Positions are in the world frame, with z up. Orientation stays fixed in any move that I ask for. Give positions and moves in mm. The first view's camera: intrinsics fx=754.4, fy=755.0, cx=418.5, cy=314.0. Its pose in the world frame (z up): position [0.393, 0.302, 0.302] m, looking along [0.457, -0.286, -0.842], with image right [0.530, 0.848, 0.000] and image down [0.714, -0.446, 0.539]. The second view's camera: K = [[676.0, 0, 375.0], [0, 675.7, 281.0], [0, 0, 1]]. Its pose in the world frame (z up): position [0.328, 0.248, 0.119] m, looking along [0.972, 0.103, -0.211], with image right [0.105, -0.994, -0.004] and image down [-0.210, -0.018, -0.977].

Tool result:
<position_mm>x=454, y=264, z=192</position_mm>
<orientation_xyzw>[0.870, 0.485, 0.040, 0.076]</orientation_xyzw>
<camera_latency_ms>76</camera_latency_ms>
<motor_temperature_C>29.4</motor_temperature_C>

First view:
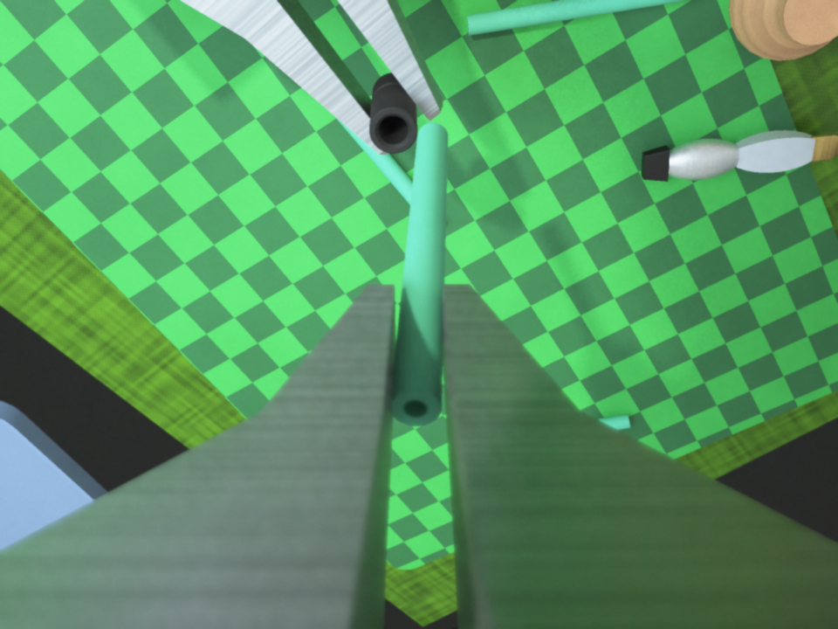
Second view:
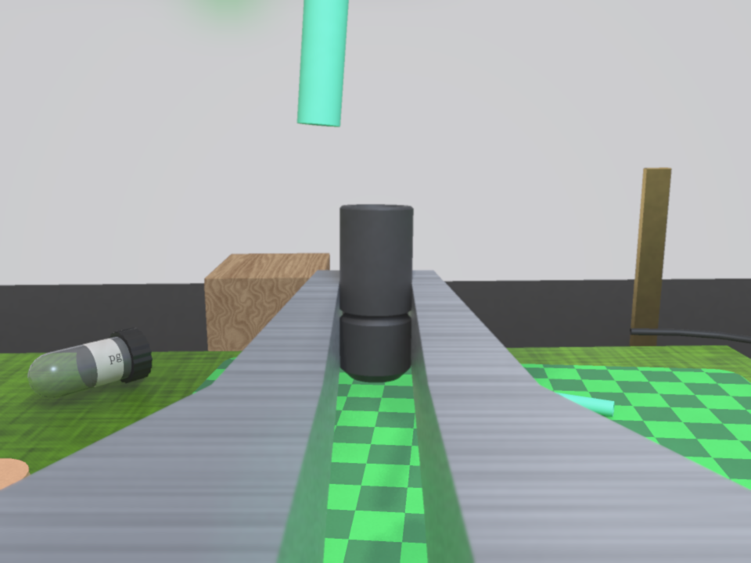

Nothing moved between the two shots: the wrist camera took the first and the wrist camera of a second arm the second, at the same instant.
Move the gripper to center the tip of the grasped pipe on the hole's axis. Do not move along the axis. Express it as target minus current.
x=-2, y=-11, z=0
